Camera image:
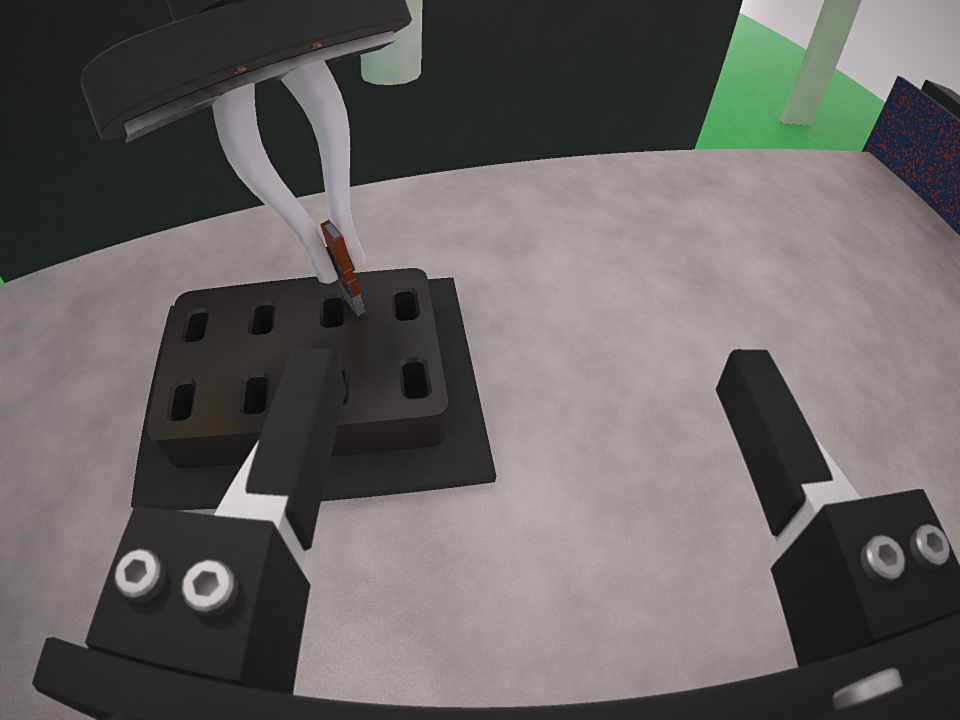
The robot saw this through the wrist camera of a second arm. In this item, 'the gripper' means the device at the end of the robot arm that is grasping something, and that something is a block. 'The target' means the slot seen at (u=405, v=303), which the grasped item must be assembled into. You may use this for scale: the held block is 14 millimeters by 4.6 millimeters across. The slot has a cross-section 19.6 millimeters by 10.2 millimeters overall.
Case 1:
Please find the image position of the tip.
(355, 306)
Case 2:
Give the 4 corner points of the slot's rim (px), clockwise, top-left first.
(393, 290), (413, 288), (417, 317), (396, 319)
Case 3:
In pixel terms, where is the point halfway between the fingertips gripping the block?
(344, 273)
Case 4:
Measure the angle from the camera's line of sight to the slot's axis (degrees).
44
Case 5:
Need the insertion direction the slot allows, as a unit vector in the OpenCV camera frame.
[-0.07, 0.61, 0.79]
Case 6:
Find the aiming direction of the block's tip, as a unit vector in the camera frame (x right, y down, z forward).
[0.02, 0.54, 0.84]
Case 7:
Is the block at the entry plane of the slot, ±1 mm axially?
yes
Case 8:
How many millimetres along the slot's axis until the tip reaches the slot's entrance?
1 mm
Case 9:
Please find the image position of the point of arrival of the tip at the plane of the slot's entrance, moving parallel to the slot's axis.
(355, 307)
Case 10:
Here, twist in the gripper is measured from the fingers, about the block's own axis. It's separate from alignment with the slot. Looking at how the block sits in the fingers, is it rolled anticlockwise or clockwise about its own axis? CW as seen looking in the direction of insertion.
clockwise
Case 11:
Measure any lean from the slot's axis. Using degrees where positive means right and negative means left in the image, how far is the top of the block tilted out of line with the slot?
-6°
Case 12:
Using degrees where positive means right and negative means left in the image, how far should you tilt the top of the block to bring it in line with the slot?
6°
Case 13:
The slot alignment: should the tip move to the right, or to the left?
right
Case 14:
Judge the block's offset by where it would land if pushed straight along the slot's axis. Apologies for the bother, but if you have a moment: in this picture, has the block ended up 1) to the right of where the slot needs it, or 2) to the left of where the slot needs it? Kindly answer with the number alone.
2
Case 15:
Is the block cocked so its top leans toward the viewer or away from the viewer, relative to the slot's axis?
toward
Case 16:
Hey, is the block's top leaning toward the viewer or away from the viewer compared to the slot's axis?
toward
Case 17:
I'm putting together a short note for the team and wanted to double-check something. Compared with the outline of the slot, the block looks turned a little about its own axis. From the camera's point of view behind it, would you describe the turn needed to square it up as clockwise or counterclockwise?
Clockwise
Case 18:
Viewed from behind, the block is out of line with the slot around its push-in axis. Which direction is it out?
Counterclockwise
